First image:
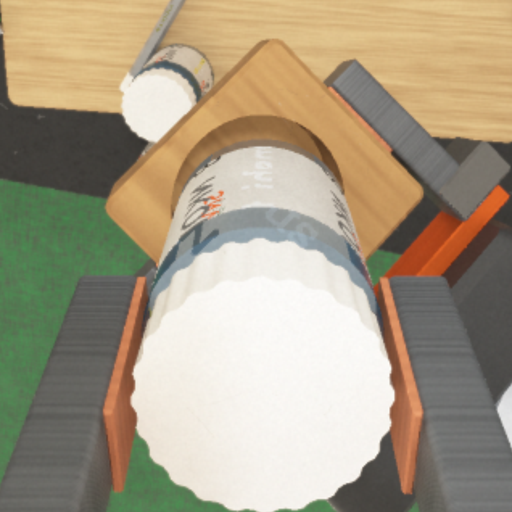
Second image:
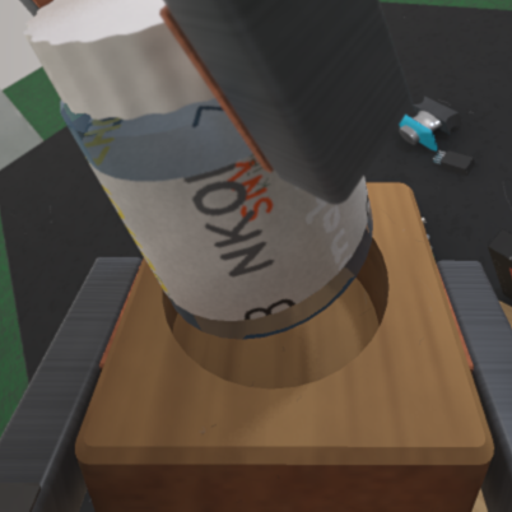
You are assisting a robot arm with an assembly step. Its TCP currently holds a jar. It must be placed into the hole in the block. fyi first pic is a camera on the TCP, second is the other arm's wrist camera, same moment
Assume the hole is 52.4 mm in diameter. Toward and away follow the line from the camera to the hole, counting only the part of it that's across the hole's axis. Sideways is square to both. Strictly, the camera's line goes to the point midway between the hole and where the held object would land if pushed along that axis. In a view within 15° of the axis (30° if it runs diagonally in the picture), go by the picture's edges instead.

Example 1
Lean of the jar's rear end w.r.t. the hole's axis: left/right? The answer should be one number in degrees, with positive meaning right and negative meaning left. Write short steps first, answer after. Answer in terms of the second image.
Leading end at (270, 237)
30 mm back along its center line: (229, 133)
If it were straight, that would be at (269, 126)
The difference has a component of 39.7 px left
At about 5.08 px/mm, that's 39.7 / 5.08 = 7.8 mm
Its rear end leans asin(7.8 / 30) = 15° that way, so its leading end points right
So: -15

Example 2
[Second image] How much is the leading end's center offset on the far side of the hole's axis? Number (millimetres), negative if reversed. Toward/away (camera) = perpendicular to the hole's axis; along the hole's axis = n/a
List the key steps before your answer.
The second image: leading end at (270, 237), hole at (277, 269)
The first image: leading end at (262, 218), hole at (260, 203)
Let g be the gap along the axis, d the offset away from the second image's camera, and s the offset to the right in the second image
s ≈ -1.7 mm
In the second image it looks 6.6 mm out along the axis: 0.64 g + 0.77 d + 0.01 s = 6.6
In the first image it looks 3.6 mm out along the axis: 0.29 g - 0.92 d - 0.25 s = 3.6
Solving: g = 10.5 mm, d = -0.1 mm
So: -0.1
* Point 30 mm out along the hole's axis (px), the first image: (279, 234)
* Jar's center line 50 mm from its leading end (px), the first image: (262, 345)
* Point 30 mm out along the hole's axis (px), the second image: (277, 167)
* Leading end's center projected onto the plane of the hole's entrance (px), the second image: (270, 270)
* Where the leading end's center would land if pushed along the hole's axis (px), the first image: (256, 208)

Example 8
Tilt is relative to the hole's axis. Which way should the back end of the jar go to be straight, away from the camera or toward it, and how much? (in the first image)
Toward the camera, 6 degrees.
